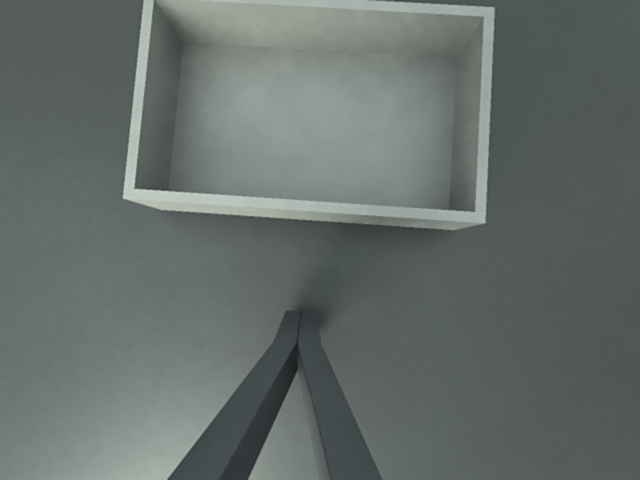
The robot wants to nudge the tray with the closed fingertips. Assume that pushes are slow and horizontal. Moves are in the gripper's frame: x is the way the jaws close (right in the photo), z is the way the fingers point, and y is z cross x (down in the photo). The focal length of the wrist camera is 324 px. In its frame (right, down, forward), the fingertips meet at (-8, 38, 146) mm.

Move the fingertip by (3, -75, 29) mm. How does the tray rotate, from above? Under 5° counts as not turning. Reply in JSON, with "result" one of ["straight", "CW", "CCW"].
{"result": "straight"}

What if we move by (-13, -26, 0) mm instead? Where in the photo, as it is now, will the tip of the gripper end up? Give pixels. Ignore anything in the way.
(272, 270)

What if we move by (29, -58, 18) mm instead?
(369, 190)

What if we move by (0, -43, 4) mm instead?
(301, 230)

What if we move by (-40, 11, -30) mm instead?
(189, 391)
